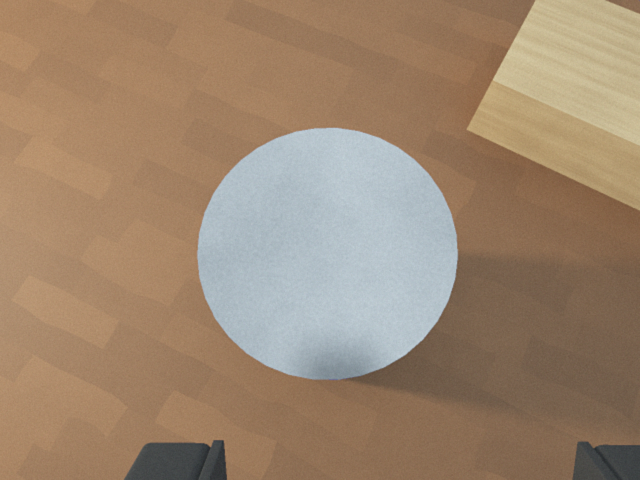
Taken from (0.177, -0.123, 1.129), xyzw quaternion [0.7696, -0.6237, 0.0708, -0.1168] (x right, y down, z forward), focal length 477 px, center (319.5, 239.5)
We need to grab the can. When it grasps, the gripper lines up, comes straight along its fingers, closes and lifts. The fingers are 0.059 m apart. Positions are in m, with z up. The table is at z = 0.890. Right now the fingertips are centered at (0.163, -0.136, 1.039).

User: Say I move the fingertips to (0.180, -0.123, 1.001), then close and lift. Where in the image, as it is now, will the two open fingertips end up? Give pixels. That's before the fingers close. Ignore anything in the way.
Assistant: (229, 362) and (455, 362)

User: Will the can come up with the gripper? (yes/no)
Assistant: no

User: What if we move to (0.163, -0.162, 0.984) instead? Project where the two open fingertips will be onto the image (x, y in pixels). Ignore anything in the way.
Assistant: (362, 455) and (576, 456)

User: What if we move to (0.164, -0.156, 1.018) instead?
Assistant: (341, 471) and (626, 473)

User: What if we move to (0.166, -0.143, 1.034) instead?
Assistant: (274, 455) and (599, 457)

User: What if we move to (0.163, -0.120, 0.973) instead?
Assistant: (226, 417) and (417, 418)
